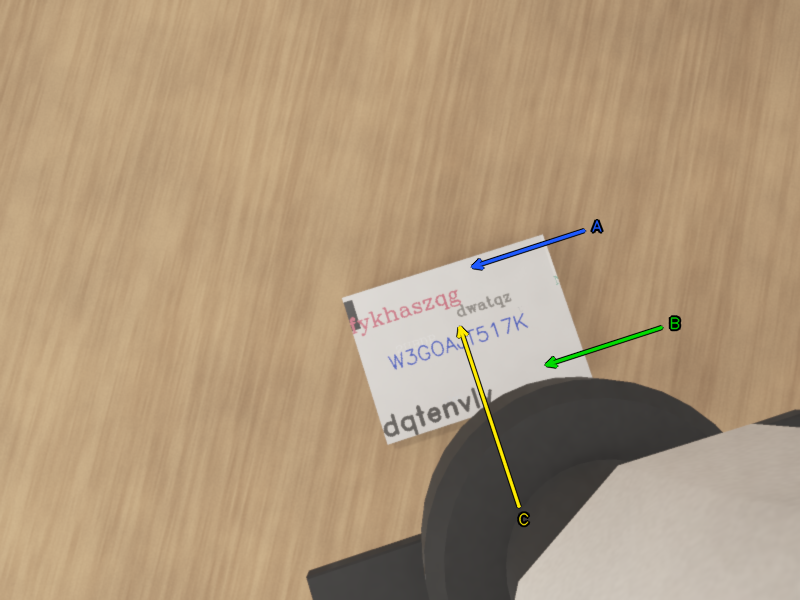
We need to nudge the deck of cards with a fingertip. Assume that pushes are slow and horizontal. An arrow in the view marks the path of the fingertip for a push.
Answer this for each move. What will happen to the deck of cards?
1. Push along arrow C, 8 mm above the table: It slides along with almost no turn.
